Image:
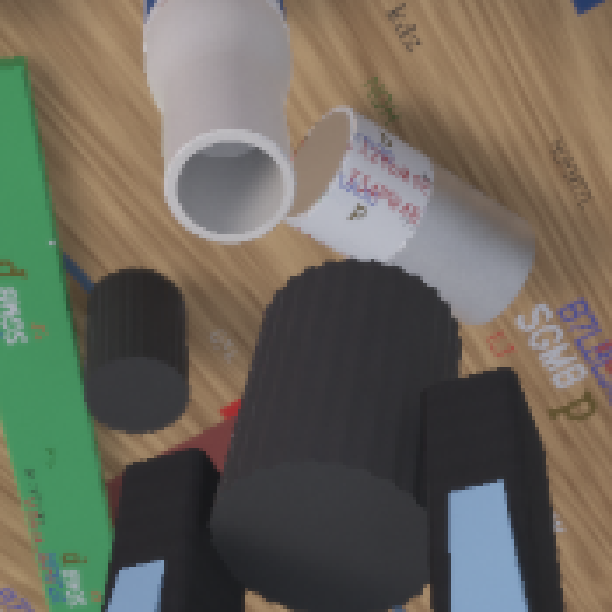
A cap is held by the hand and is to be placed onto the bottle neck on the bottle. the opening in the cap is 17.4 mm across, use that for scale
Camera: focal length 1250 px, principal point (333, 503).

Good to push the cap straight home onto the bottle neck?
Not yet. Swing the cap's back end 13.5° to the right, pivoting on its leading end. Move the cap 12 mm to the left and 10 mm toward the viewer. Then push it straight on.

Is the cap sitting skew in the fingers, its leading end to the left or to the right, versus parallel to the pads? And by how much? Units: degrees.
4.9° right

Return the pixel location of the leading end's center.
(361, 341)

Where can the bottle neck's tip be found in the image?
(230, 189)

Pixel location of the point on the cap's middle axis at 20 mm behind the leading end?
(339, 465)

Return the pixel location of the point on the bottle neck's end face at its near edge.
(220, 131)

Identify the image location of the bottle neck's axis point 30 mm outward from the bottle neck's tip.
(246, 355)

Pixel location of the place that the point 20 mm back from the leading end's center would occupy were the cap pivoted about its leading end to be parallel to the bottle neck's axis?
(385, 467)
